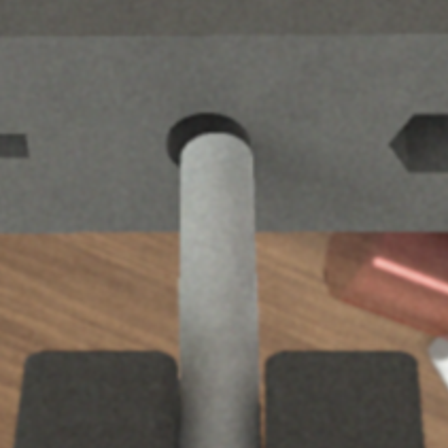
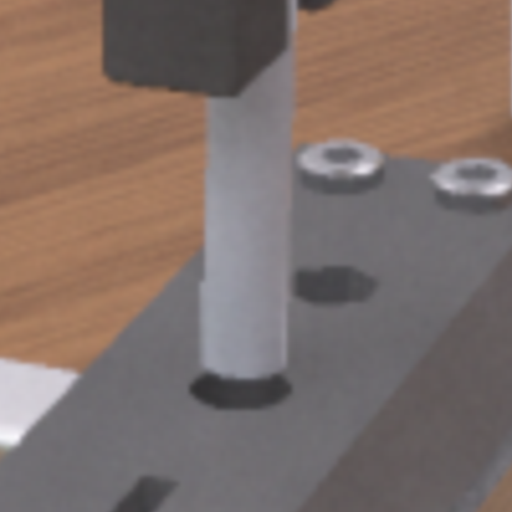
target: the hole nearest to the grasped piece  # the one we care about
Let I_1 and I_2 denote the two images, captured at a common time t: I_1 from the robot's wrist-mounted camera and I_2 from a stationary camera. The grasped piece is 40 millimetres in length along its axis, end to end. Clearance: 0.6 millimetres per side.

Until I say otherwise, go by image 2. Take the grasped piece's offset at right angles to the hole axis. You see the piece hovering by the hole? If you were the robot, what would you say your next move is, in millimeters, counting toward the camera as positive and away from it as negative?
+1 mm
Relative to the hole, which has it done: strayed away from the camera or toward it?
away
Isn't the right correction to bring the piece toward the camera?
Yes
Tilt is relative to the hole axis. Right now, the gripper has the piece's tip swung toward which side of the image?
Left
